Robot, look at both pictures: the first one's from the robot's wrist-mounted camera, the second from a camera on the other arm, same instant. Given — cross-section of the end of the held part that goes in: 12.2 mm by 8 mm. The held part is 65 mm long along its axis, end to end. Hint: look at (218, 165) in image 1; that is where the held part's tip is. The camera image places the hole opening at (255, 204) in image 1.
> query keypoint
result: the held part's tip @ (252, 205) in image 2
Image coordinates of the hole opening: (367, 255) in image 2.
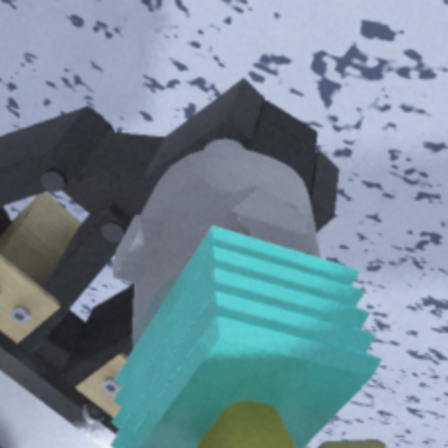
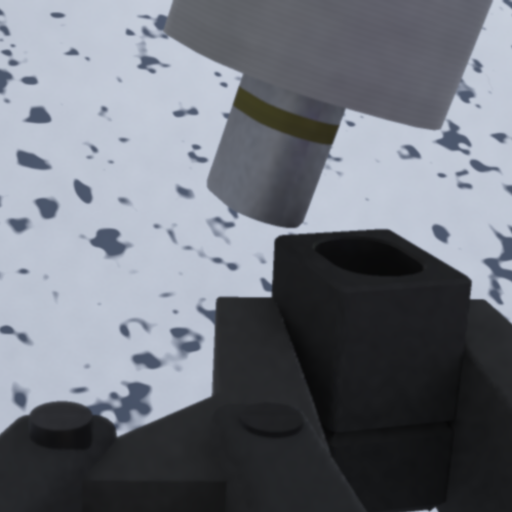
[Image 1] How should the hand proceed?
Swing the held part's back end 15° left and 8° towards the camera, pivoting on its tip. Roll it 4° clockwise, as seen from its back end. Move the held part 8 mm right and 8 mm away from the camera. Then slide it straight in.
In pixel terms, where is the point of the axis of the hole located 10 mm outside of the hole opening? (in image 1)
(247, 236)
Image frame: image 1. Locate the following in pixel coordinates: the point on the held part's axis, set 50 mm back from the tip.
(238, 436)
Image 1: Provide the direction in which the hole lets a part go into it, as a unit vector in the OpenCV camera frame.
[0.15, -0.47, 0.87]
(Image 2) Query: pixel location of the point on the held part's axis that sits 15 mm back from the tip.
(306, 53)
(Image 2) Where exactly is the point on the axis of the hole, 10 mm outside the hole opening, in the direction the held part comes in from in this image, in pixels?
(376, 150)
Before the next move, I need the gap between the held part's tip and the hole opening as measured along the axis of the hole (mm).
4 mm
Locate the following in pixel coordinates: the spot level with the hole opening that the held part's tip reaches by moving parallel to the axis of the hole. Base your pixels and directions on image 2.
(250, 245)
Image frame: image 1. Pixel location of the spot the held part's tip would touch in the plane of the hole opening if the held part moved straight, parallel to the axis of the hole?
(222, 154)
